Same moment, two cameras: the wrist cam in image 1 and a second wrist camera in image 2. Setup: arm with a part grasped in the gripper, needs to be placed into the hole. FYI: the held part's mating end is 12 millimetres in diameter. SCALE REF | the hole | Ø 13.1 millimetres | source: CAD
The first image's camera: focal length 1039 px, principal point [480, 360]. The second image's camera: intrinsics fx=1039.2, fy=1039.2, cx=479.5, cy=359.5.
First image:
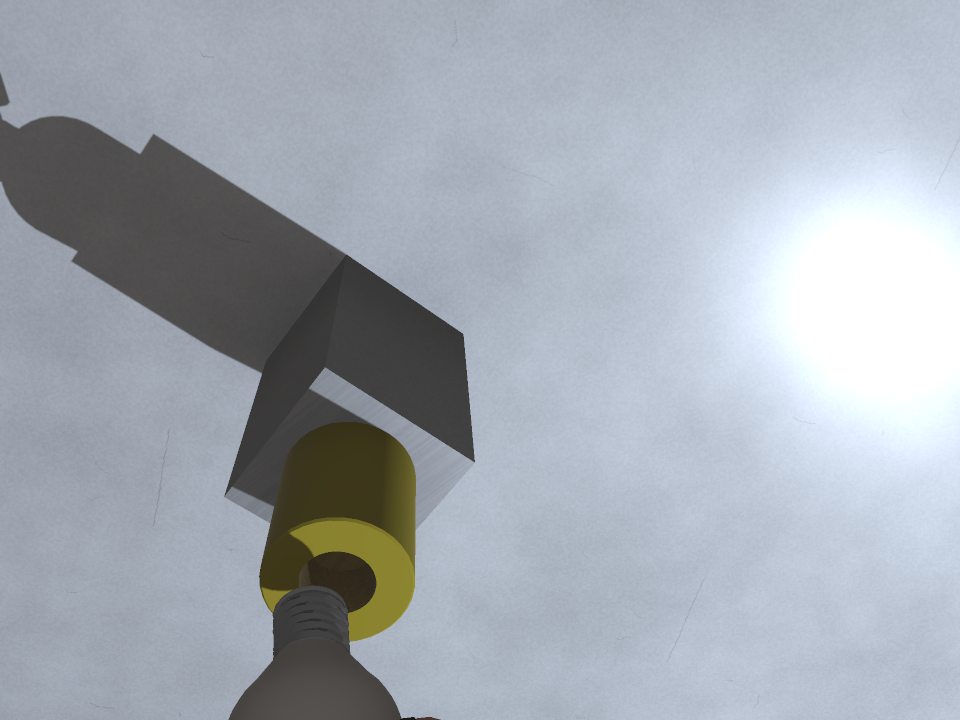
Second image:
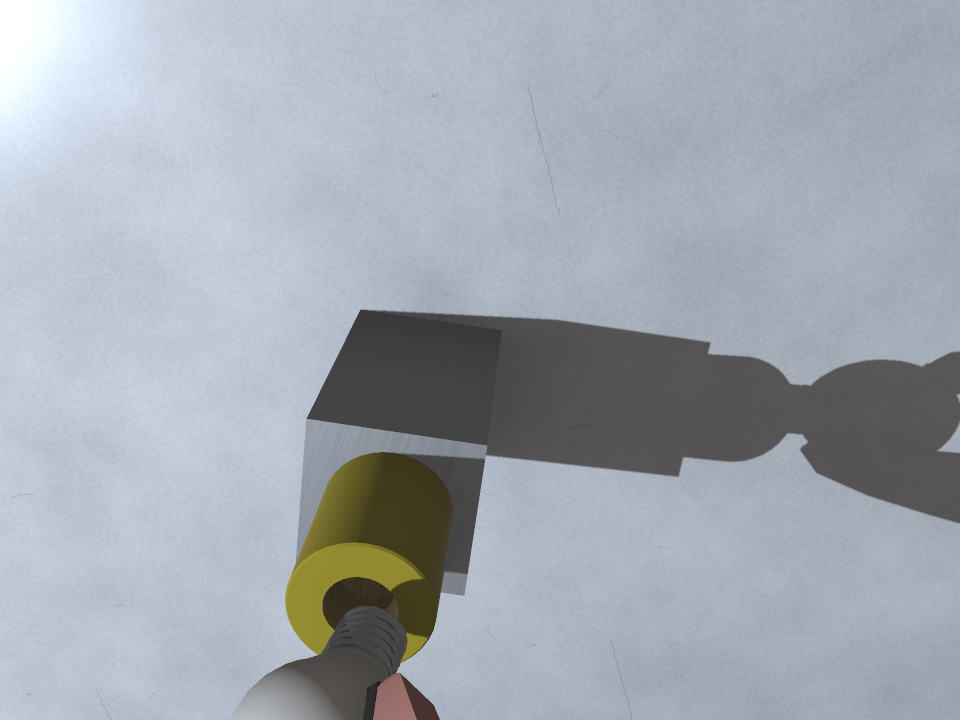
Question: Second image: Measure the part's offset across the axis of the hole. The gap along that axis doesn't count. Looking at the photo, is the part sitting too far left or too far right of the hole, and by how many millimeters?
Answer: Too far right, 3.2 mm

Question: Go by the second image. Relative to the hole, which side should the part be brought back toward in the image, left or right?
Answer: Left

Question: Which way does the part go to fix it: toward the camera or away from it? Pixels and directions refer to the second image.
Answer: Away from the camera, 2.0 mm.

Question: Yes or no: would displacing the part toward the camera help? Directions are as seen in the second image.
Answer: No

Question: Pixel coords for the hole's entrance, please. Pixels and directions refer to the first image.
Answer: [337, 583]

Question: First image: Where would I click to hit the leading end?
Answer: [310, 611]

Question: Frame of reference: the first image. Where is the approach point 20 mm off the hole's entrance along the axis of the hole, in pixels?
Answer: [327, 666]

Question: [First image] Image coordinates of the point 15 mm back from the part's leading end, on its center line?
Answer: [312, 683]

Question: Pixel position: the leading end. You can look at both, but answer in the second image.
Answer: [373, 634]

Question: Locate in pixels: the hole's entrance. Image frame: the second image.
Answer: [360, 609]

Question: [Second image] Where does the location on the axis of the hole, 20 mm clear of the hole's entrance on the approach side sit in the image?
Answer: [337, 689]

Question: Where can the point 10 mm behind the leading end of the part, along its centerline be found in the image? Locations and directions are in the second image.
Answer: [354, 674]

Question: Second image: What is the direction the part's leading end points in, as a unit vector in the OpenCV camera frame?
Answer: [0.20, -0.36, 0.91]

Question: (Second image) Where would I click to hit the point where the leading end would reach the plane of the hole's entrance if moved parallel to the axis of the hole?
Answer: [380, 604]

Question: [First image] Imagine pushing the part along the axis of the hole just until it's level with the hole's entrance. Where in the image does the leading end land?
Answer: [315, 580]
